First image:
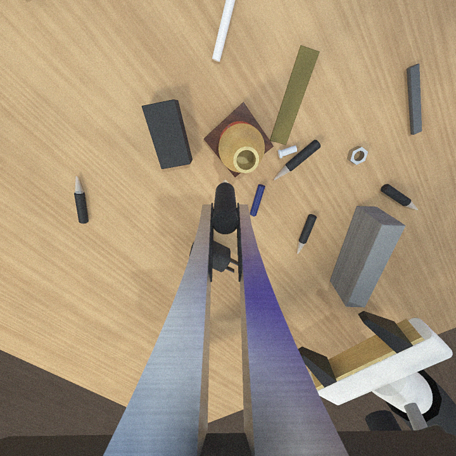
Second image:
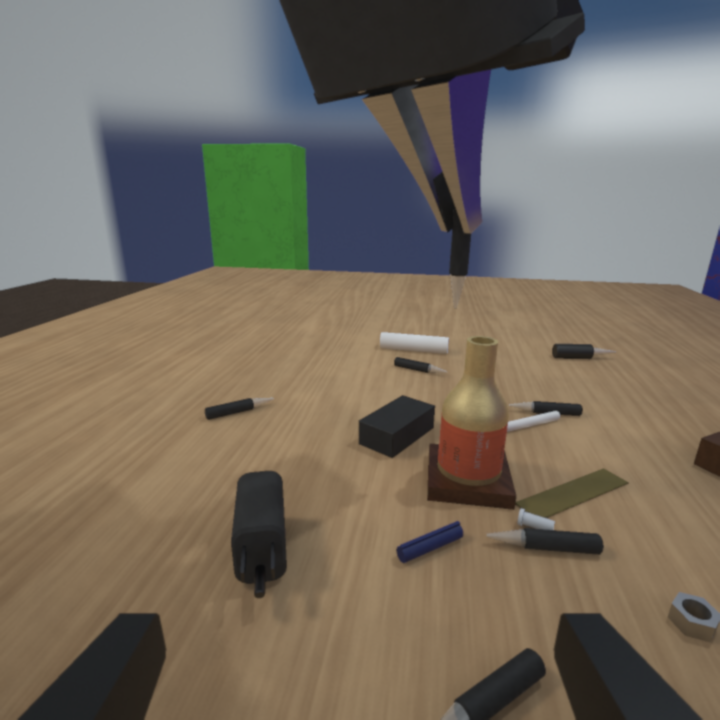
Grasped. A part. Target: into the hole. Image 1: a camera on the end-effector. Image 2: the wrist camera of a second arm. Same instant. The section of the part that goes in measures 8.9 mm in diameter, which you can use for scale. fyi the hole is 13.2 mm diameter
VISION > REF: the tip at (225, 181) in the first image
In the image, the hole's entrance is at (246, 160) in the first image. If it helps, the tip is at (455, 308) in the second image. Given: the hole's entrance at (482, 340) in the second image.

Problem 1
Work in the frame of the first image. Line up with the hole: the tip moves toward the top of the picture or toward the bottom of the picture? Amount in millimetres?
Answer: up, 9.0 mm
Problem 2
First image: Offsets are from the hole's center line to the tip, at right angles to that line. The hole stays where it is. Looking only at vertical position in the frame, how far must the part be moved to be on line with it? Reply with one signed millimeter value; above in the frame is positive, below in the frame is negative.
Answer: +9.0 mm
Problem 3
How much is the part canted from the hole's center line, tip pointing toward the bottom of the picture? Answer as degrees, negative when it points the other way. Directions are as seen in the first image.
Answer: 0.0
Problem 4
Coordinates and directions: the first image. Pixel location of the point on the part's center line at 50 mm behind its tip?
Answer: (225, 215)
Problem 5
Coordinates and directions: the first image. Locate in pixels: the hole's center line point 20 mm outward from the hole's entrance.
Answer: (249, 167)
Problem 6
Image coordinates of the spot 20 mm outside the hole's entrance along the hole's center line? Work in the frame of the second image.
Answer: (486, 306)
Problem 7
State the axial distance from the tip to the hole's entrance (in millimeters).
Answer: 17.8 mm
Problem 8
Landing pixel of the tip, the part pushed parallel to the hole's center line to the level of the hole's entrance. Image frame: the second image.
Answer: (452, 337)
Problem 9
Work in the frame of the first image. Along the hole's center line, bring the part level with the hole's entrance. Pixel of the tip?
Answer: (225, 173)
